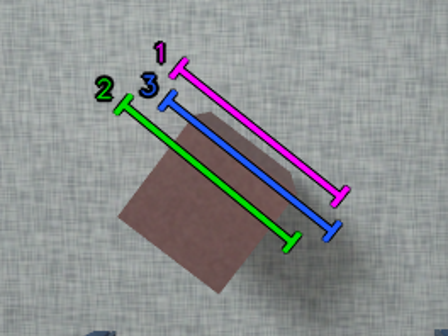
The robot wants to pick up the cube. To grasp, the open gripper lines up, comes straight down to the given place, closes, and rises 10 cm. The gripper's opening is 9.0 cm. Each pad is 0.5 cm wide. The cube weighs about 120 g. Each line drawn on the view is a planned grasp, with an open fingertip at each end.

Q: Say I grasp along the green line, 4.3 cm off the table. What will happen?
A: It's held firmly, and lifts cleanly.
